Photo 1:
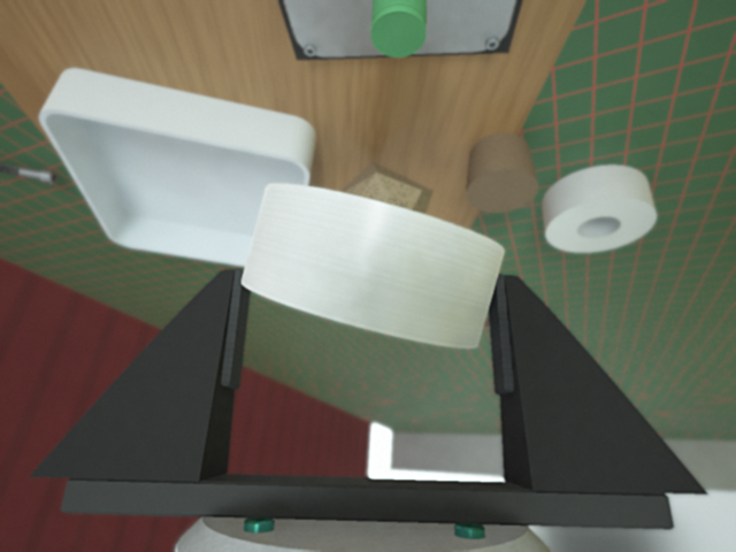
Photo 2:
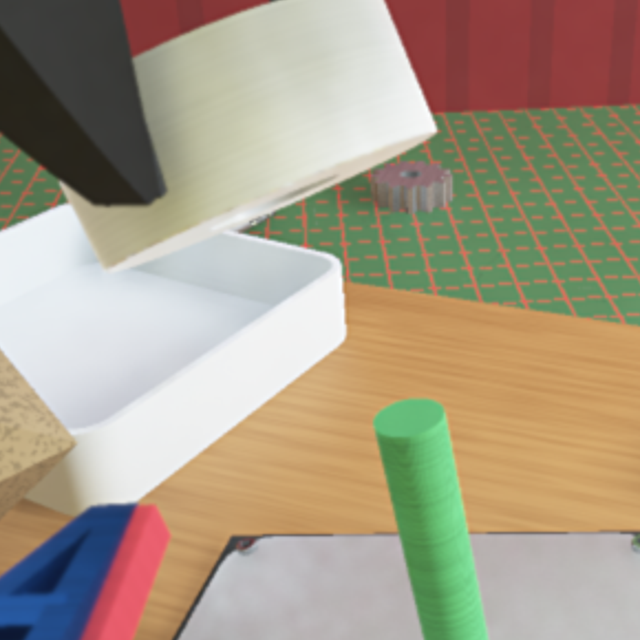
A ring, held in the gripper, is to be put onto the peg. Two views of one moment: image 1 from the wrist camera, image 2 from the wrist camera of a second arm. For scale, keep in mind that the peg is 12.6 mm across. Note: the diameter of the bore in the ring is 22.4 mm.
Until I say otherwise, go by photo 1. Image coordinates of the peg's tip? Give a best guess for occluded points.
(398, 35)
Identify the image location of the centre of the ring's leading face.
(384, 221)
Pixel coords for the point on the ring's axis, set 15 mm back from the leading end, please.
(367, 282)
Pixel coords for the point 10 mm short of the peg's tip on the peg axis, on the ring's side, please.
(396, 71)
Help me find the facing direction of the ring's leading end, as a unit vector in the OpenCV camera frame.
[0.26, -0.96, -0.03]
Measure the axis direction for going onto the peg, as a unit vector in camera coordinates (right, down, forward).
[0.06, -0.95, 0.30]
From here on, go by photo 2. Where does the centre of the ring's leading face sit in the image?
(274, 202)
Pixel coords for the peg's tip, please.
(408, 417)
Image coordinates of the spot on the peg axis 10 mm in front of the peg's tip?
(398, 366)
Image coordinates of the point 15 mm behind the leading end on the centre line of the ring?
(232, 111)
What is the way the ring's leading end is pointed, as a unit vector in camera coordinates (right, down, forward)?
[0.39, 0.90, 0.22]
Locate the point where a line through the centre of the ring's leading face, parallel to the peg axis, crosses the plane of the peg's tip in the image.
(328, 413)
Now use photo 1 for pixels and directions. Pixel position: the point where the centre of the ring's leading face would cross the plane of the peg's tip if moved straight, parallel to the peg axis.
(391, 84)
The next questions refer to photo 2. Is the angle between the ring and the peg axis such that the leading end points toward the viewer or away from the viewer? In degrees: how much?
toward, 20°
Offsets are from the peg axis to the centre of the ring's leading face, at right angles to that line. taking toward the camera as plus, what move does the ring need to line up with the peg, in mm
+7.7 mm
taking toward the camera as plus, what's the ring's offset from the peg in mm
-7.7 mm
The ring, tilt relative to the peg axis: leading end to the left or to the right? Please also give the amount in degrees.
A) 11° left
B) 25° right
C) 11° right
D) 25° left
C
